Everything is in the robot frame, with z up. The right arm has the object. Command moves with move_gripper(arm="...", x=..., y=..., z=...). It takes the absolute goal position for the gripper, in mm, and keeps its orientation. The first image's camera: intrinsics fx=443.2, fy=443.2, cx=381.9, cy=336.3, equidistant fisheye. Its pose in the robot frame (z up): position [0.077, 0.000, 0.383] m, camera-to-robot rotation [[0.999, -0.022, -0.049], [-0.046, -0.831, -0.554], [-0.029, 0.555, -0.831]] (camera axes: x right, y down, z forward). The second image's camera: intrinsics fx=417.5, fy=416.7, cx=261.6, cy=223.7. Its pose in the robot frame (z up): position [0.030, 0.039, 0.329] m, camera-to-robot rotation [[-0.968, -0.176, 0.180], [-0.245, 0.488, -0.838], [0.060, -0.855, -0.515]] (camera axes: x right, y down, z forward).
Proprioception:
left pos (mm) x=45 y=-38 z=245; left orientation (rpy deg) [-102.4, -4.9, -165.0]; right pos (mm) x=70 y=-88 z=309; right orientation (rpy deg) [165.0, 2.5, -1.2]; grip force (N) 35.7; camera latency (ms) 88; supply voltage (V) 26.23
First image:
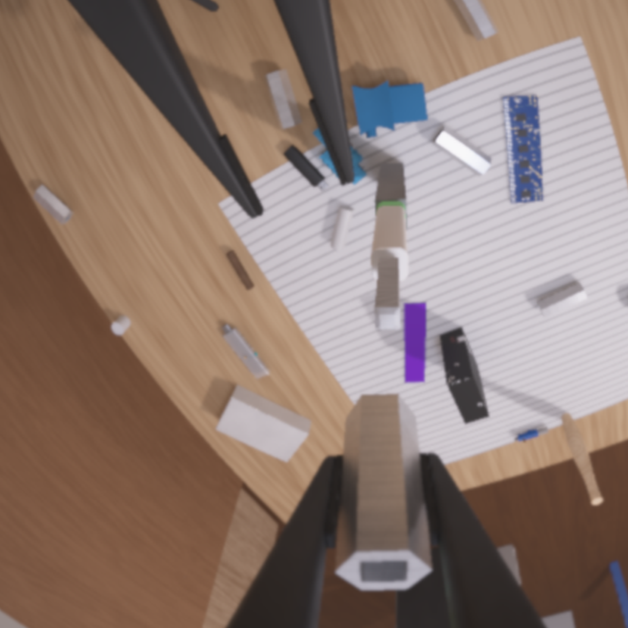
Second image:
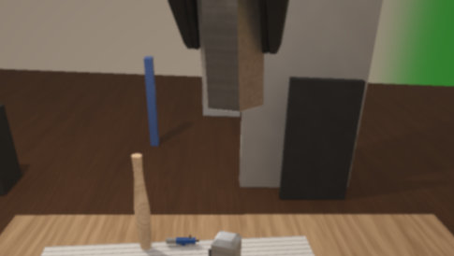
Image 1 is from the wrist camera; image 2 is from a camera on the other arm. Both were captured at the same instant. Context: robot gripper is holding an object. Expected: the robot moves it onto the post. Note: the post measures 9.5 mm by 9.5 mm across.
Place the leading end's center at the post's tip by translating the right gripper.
move_gripper(arm="right", x=71, y=-87, z=259)
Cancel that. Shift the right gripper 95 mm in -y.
move_gripper(arm="right", x=70, y=-183, z=309)
